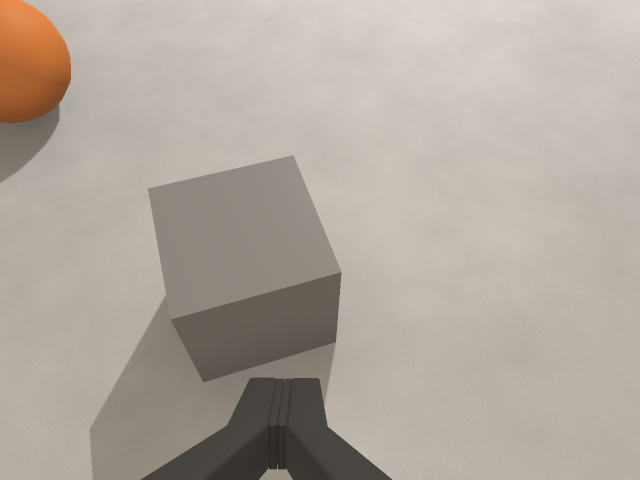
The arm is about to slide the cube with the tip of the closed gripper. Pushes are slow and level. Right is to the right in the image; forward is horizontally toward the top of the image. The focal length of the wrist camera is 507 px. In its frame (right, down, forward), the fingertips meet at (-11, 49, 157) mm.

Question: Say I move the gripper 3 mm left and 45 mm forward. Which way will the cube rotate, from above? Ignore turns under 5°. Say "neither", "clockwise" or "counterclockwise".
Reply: counterclockwise
